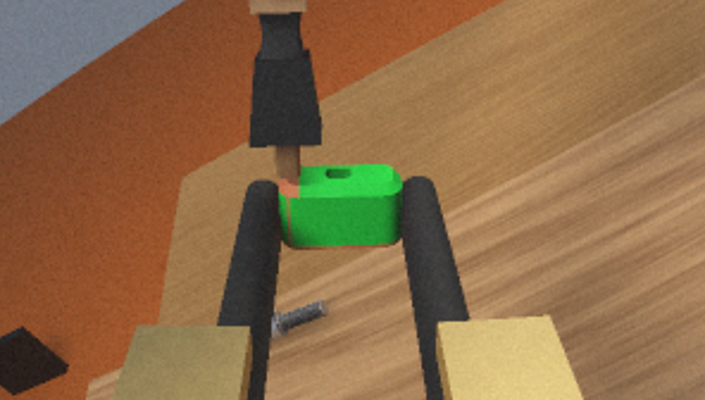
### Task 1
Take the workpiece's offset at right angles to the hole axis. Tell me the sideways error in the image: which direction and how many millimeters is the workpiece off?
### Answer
Left, 11.1 mm

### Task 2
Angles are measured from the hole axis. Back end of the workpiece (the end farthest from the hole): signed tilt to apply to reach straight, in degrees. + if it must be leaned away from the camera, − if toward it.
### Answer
-4°

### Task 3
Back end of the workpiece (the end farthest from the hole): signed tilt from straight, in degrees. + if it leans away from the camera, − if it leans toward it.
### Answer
4°

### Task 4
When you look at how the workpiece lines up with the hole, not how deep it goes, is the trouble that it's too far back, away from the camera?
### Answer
No

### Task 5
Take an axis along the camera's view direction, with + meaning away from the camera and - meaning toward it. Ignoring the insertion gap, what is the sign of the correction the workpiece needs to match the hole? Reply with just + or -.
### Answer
+
